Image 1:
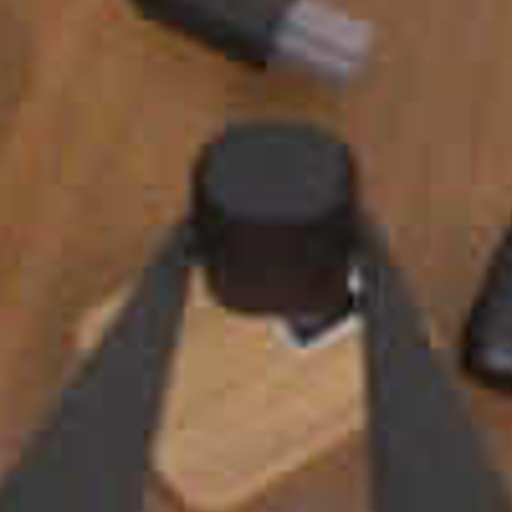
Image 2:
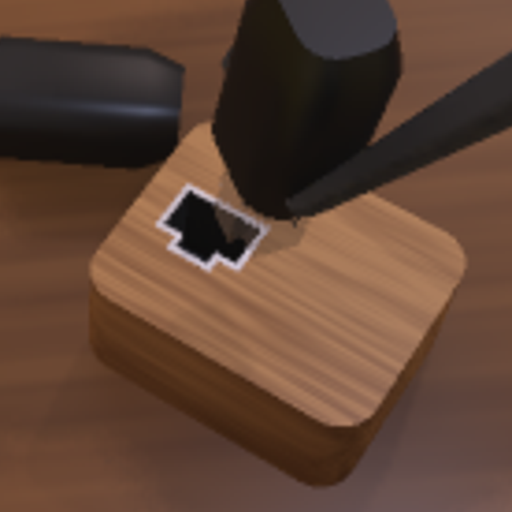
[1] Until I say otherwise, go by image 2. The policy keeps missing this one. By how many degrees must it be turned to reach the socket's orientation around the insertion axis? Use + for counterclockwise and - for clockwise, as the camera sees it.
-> 36°
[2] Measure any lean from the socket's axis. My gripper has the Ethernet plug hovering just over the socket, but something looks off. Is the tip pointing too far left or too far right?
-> Too far left.
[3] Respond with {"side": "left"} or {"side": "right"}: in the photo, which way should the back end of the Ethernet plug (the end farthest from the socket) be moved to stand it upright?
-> {"side": "left"}
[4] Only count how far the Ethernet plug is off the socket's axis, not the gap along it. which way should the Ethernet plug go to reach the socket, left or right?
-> left
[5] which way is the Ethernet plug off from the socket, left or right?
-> right
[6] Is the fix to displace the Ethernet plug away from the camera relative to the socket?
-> Yes
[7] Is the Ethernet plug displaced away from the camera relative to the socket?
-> No
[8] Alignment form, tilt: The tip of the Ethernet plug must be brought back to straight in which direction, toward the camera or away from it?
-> The tip must be brought back 3° toward the camera.
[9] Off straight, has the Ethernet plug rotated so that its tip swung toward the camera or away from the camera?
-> Away from the camera
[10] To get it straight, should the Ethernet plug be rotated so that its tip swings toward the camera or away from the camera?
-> Toward the camera
